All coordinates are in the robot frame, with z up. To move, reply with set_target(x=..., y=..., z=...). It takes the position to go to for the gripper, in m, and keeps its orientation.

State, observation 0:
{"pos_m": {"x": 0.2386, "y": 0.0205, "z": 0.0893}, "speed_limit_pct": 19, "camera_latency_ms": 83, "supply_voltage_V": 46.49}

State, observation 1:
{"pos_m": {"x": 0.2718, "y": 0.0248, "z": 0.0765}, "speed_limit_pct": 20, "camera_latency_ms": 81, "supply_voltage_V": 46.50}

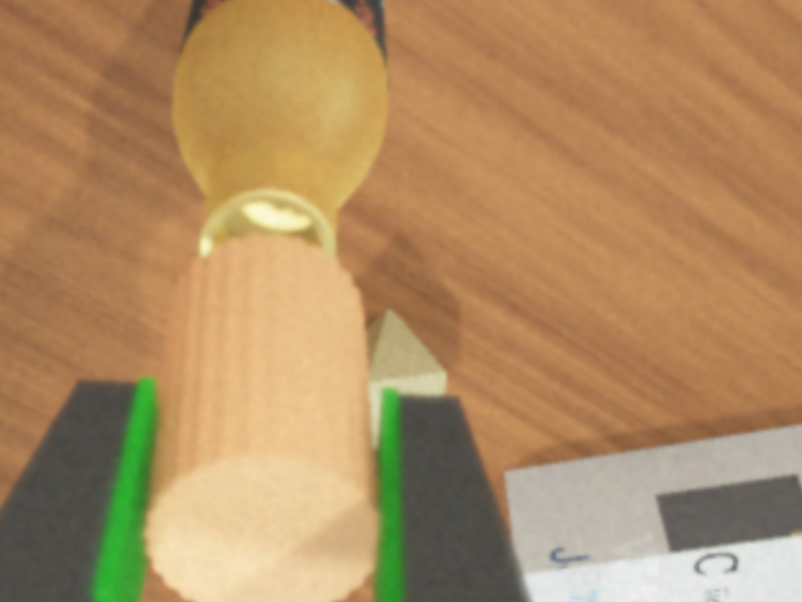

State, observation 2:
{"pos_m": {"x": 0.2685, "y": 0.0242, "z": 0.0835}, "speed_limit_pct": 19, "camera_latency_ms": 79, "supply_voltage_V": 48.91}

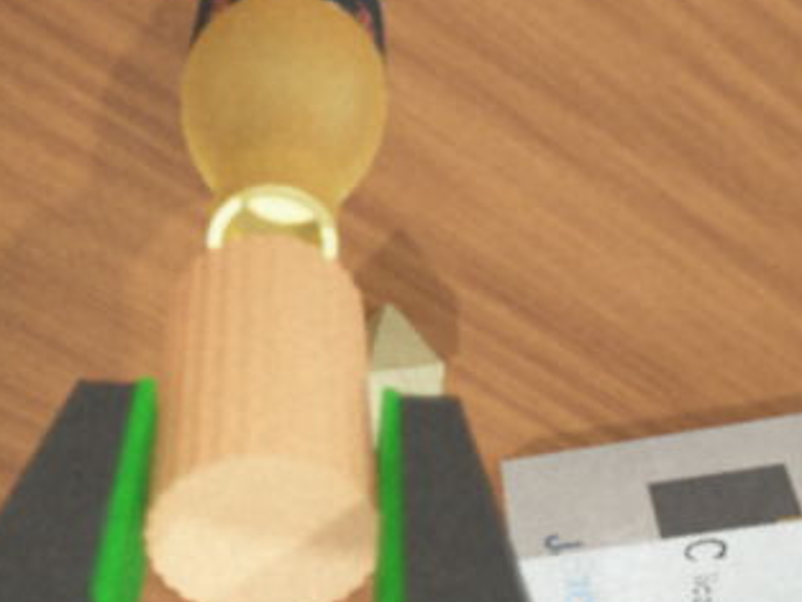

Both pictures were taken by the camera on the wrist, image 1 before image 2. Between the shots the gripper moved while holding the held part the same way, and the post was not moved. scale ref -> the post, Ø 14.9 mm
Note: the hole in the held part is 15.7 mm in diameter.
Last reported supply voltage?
48.91 V
